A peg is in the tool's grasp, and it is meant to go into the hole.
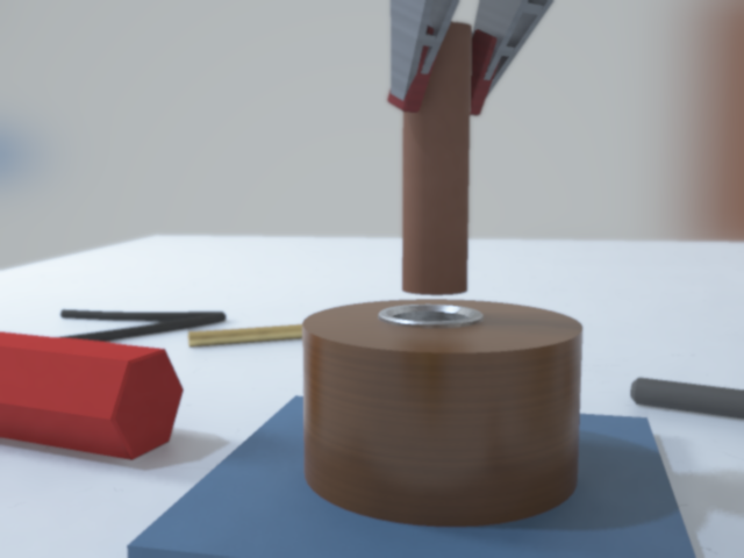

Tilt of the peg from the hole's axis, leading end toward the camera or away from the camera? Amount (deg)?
0.0°
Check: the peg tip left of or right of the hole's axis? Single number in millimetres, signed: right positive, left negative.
+1.0
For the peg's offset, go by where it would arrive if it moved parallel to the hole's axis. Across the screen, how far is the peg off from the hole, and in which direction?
1.0 mm to the right
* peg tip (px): (434, 290)
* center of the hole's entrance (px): (430, 312)
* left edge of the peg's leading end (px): (401, 290)
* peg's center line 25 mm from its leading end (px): (435, 192)
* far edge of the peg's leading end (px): (434, 285)
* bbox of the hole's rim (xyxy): [391, 306, 469, 320]
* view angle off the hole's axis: 79.7°
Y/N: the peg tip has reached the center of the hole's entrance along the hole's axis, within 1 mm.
no
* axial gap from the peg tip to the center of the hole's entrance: 6.0 mm
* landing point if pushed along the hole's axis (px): (434, 313)
